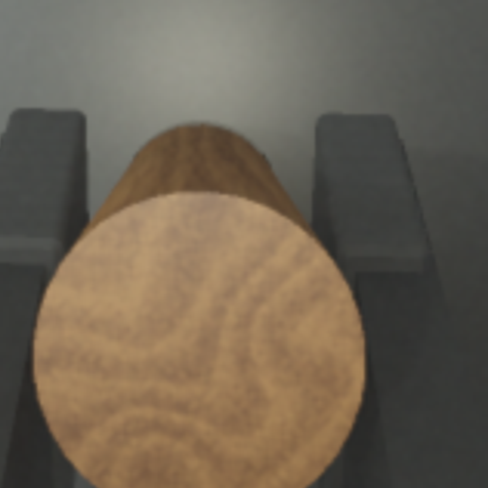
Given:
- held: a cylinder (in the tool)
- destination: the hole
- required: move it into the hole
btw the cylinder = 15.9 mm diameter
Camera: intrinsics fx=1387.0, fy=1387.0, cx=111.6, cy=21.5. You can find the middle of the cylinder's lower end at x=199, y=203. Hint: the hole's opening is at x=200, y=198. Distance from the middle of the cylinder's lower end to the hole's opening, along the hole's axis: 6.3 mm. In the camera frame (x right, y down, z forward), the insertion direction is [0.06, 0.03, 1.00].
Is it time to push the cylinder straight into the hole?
Yes. It's lined up and straight, so push it straight in.
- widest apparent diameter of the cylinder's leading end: 159 px
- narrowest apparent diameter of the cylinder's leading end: 156 px
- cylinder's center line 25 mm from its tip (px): x=199, y=233
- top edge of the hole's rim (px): x=200, y=120
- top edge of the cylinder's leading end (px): x=199, y=124
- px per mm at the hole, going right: 9.5
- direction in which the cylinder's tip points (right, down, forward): [0.06, 0.03, 1.00]
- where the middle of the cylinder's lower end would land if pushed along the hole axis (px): x=199, y=197
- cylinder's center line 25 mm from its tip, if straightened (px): x=199, y=233
